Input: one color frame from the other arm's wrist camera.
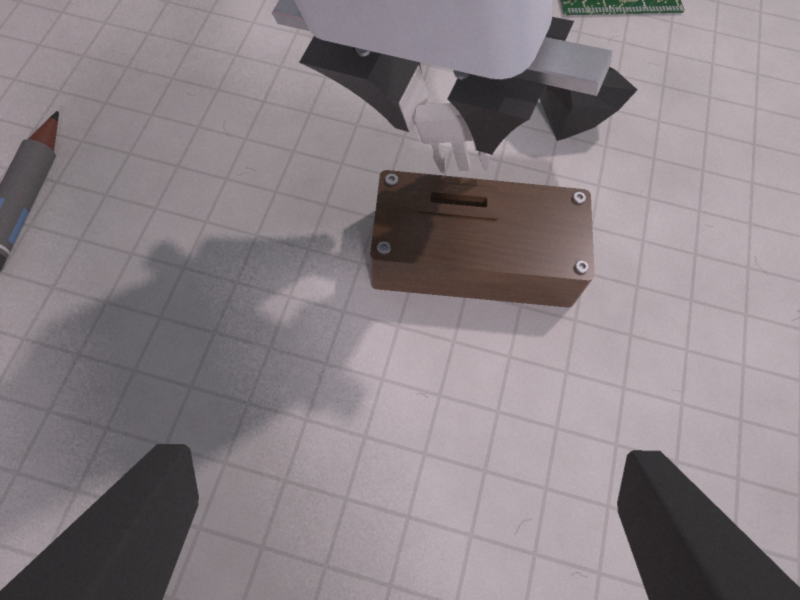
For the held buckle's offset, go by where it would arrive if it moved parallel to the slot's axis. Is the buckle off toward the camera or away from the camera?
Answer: away from the camera

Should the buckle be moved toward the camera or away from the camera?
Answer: toward the camera

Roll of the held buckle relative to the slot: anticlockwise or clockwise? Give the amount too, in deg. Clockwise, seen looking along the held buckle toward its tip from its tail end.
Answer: 0 degrees

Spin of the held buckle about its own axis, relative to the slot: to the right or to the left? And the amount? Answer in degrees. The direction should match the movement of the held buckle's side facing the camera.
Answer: 0 degrees

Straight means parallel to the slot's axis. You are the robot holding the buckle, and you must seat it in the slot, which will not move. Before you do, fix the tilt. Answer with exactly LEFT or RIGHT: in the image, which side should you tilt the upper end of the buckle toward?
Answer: RIGHT

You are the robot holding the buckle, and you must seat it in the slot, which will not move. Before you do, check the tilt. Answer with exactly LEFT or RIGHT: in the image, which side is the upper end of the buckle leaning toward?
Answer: LEFT

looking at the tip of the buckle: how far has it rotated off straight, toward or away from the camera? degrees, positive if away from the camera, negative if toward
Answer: +8°

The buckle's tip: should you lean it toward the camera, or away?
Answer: toward

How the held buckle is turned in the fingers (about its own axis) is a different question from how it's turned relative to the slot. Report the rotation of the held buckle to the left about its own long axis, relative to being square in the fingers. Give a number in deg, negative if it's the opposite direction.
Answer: -21
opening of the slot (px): [459, 199]
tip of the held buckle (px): [464, 167]
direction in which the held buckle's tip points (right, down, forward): [0.23, 0.33, 0.92]
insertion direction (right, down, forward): [-0.05, 0.40, 0.91]
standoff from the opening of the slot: 4 mm
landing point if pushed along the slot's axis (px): [463, 172]
